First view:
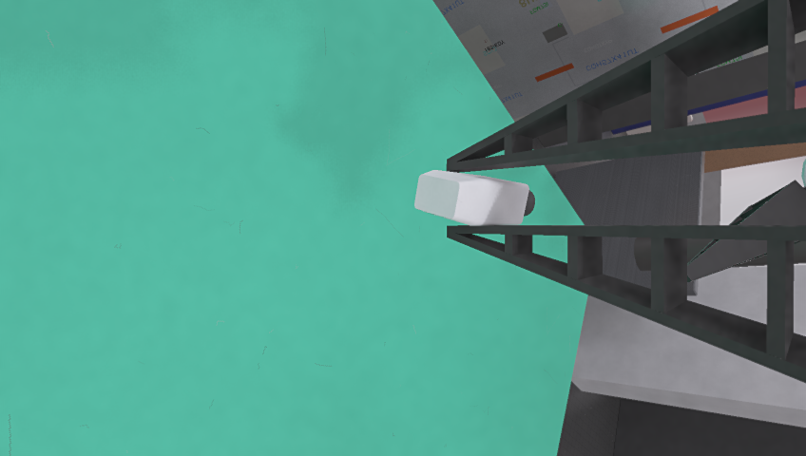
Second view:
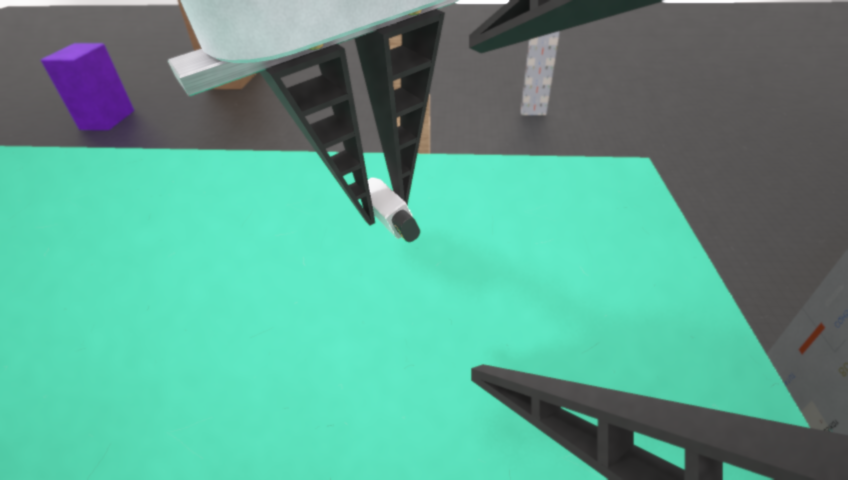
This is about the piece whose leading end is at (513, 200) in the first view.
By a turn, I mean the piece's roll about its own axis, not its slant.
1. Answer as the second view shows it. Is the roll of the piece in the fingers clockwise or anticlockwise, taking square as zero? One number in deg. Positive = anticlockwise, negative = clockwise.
14
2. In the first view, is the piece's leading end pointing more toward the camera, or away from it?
away
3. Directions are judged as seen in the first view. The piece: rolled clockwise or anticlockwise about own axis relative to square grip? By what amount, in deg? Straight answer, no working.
14° clockwise
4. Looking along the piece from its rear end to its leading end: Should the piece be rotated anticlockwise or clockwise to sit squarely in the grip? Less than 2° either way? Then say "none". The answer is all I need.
anticlockwise
